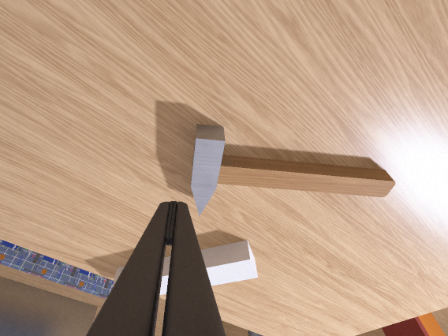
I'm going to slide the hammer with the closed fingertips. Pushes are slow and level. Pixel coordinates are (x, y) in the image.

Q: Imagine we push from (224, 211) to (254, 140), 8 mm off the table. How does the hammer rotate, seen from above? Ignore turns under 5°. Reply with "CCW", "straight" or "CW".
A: CCW
